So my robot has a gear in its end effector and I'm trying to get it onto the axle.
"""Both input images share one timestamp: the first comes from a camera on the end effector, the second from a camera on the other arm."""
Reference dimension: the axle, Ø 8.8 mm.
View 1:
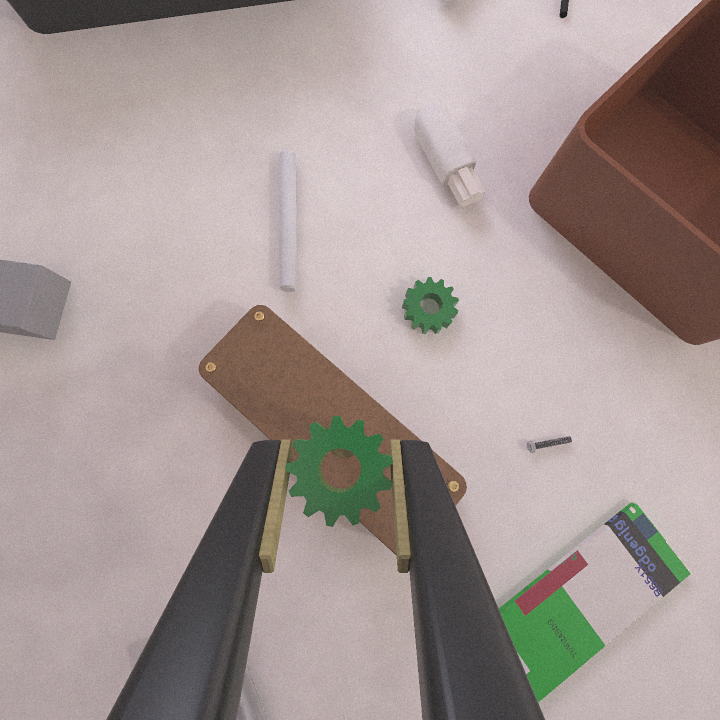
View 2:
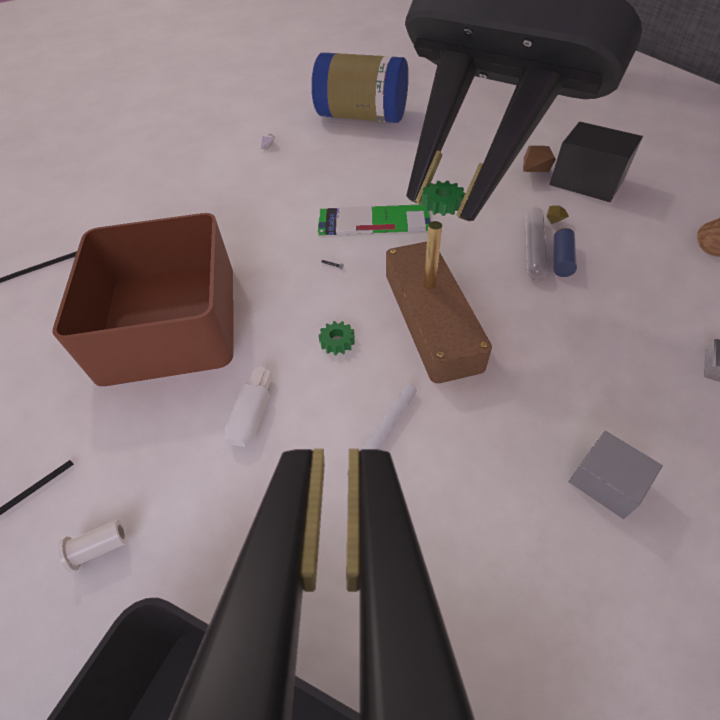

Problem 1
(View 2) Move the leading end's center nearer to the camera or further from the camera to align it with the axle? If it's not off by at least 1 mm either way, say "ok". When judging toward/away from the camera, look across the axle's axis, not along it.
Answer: nearer

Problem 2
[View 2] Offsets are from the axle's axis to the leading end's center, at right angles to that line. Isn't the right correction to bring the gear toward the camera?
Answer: Yes

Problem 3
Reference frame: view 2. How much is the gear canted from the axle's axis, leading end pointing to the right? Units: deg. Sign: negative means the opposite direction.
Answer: -0.5

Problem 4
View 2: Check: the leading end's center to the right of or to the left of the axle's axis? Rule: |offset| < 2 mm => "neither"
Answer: right

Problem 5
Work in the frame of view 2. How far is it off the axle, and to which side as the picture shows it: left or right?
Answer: 2.9 mm to the right

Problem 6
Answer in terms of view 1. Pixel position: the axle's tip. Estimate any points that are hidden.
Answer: (343, 442)

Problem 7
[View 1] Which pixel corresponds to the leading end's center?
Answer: (341, 467)

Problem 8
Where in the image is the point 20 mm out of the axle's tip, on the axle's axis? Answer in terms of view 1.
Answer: (341, 443)

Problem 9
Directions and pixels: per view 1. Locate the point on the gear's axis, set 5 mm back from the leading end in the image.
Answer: (340, 469)

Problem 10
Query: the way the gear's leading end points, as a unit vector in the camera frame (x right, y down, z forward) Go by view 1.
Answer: [0.00, 0.17, 0.98]

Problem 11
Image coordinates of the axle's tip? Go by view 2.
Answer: (435, 225)

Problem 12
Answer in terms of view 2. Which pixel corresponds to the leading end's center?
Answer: (442, 203)

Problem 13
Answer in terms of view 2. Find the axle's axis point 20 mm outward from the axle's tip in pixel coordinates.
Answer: (438, 197)

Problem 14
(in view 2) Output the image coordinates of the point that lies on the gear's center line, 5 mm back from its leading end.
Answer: (443, 196)

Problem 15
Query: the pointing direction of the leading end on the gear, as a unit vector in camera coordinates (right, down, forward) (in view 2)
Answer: [0.04, 0.62, 0.78]

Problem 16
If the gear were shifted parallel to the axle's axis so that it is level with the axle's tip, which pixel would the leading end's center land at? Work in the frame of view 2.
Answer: (440, 220)

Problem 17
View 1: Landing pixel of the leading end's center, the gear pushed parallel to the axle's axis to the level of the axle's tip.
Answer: (342, 465)
